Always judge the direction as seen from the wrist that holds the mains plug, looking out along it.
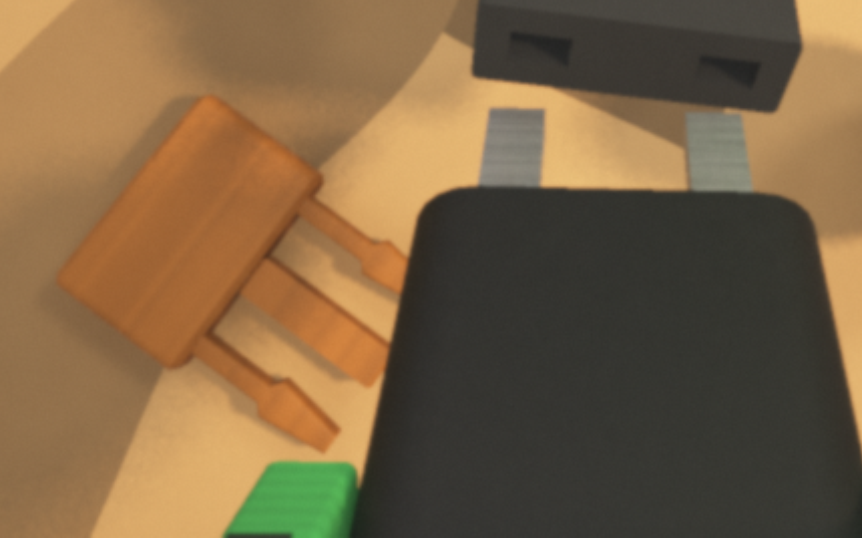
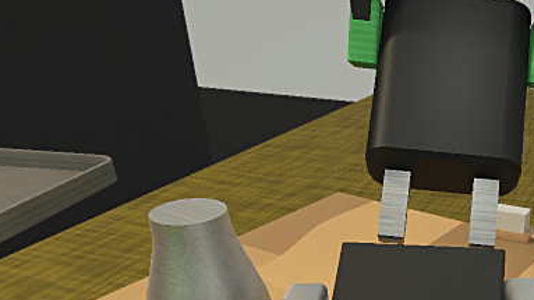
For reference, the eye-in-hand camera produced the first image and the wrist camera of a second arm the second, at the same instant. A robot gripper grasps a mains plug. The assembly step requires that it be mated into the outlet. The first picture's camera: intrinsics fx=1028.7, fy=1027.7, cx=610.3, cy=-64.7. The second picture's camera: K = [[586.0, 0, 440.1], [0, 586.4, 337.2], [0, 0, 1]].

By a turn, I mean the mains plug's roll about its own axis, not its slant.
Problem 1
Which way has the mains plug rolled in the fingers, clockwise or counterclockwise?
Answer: clockwise
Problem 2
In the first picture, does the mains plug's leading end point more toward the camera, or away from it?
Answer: away
